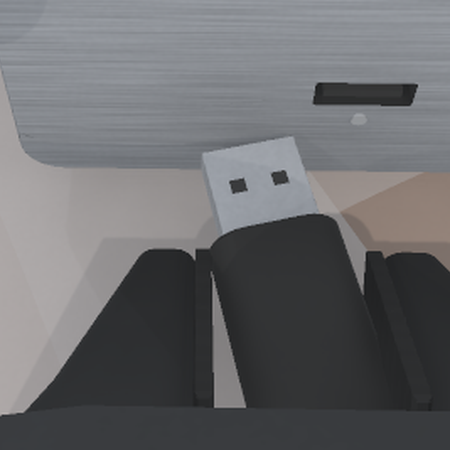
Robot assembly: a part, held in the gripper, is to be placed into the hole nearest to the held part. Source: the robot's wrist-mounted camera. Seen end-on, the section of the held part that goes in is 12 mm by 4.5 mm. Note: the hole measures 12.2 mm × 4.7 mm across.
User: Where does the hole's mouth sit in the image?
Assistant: (364, 94)
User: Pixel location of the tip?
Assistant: (246, 152)
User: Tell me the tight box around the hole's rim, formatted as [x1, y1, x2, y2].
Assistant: [312, 82, 418, 106]
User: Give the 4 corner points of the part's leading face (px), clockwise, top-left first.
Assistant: (201, 151), (293, 134), (290, 152), (200, 170)
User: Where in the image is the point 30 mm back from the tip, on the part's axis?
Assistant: (316, 384)
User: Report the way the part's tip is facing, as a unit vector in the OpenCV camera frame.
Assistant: [-0.21, -0.77, 0.60]
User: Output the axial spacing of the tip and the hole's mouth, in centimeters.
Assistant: 0.24 cm
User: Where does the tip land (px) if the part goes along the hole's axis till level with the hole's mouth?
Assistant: (246, 136)
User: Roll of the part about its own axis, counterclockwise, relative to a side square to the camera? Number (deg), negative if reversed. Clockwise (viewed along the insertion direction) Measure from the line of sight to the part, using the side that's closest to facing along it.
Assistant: -11
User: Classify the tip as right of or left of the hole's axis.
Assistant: left
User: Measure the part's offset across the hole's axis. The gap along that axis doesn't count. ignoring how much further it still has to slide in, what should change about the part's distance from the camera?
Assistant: make it closer
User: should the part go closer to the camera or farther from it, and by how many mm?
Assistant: closer to the camera, 7.8 mm
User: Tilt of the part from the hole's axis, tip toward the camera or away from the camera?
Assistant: toward
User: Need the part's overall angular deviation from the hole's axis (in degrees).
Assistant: 13 degrees
